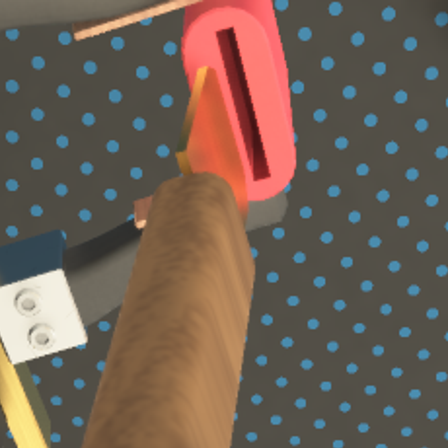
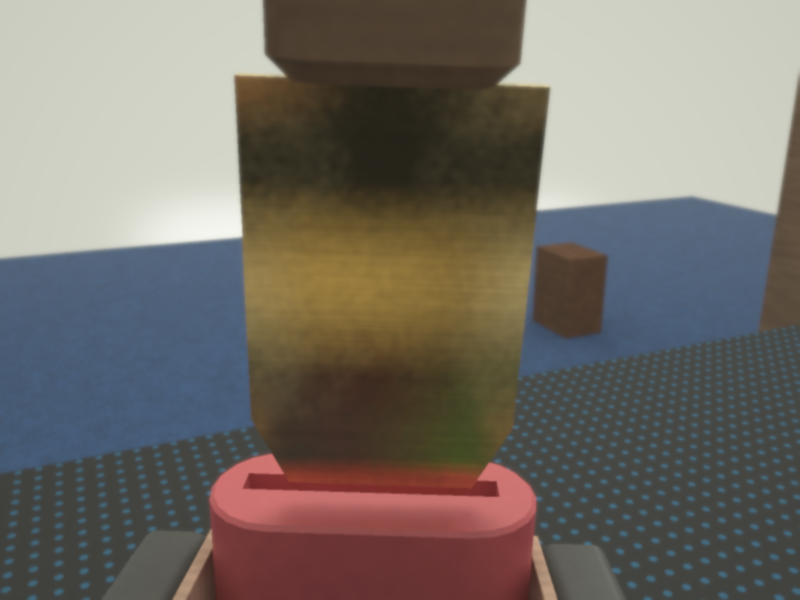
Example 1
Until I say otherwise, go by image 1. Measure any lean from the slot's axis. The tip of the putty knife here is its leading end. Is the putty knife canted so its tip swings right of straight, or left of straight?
Right
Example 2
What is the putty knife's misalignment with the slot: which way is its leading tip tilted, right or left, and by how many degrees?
Right, 4.9 degrees
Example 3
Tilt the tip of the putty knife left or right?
Left
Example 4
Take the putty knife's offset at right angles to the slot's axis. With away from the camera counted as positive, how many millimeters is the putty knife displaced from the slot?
1.9 mm
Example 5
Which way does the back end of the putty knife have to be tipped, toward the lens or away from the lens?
Toward the lens
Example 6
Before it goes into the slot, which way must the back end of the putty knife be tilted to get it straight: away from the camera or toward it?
The back end must be tilted 2.1° toward the camera.
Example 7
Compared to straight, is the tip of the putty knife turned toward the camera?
Yes
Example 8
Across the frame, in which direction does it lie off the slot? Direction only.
left
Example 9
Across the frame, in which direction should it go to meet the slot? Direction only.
right
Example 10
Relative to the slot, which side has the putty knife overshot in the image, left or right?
Left
